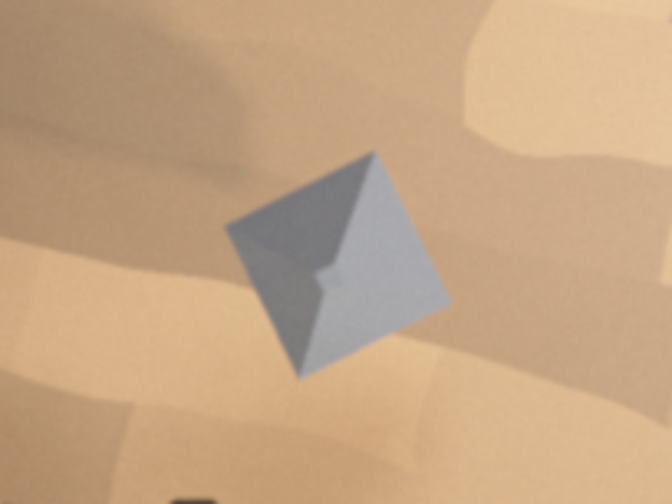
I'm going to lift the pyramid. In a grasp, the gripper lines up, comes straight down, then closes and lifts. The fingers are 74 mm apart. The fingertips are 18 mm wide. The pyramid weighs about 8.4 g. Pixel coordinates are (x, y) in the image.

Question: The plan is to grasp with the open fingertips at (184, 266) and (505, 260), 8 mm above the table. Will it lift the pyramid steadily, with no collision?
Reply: No.
